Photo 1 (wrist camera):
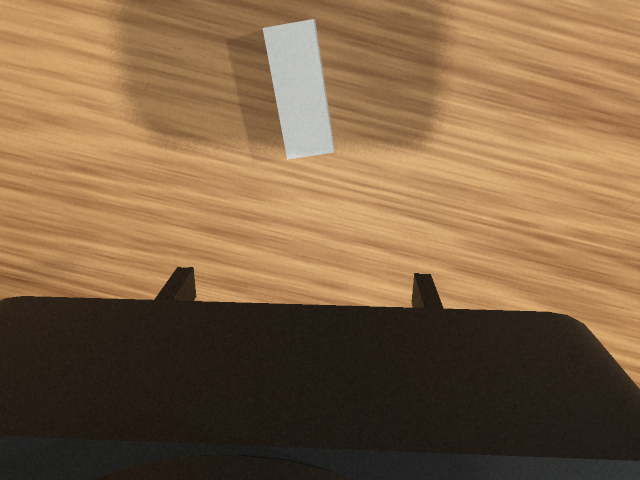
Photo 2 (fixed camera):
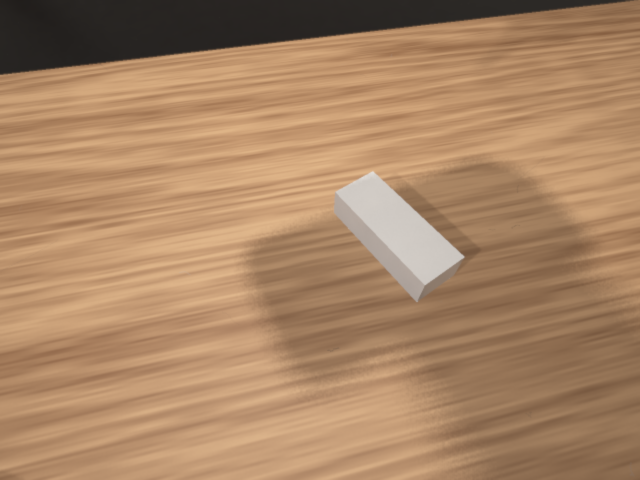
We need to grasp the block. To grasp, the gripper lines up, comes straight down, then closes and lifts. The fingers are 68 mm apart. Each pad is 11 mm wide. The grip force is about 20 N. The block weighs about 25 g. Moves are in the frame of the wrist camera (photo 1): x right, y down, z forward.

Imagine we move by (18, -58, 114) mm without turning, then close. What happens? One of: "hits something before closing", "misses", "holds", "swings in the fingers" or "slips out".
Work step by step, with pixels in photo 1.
Open fingertips: (281, 156) and (406, 159)
Their height above the table: 11 mm
Way in: clear.
The fingers overlap it by 6 mm from their tips.
They meet a corner or a slope.
That's too steep for friction to hold.
Answer: slips out

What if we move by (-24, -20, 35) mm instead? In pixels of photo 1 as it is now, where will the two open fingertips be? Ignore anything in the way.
(156, 221) and (332, 225)

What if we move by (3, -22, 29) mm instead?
(223, 217) and (406, 221)

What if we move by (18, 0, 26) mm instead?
(260, 275) and (448, 281)

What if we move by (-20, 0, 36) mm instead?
(167, 273) and (343, 278)

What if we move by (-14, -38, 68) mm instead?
(201, 185) and (352, 189)

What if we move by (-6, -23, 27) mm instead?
(195, 213) and (381, 217)

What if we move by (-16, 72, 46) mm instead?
(185, 449) and (352, 456)

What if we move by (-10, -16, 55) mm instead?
(203, 233) and (363, 237)
